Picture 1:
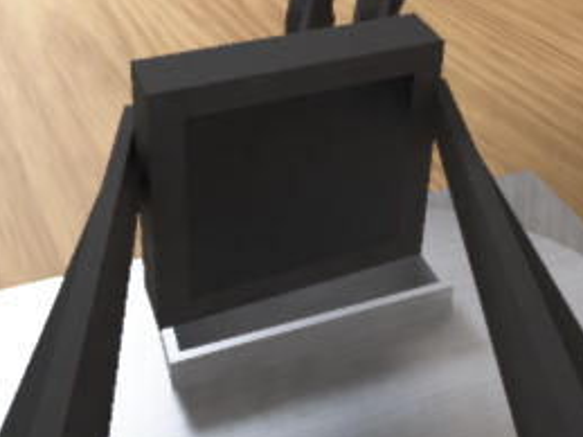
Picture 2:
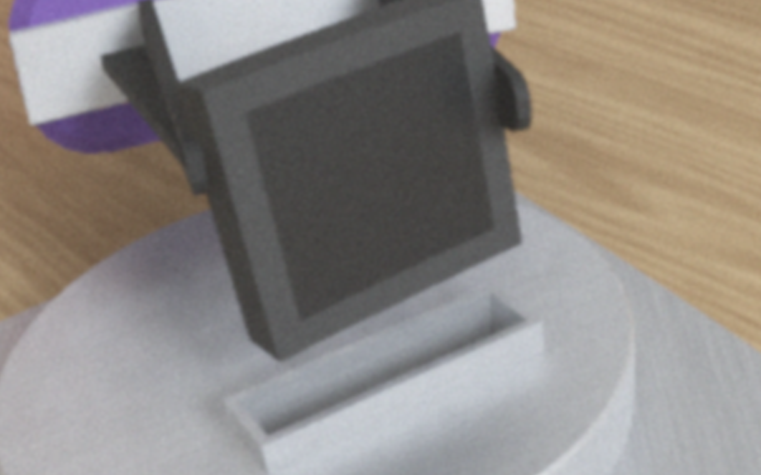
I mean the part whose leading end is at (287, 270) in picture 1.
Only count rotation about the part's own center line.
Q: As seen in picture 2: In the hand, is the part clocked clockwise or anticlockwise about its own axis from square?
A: Anticlockwise

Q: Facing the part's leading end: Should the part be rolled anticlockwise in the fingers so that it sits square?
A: Yes

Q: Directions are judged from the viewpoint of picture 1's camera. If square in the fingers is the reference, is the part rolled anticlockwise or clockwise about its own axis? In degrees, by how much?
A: Anticlockwise, 18°

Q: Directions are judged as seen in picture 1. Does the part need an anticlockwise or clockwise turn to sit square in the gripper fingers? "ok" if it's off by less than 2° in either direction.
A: Clockwise
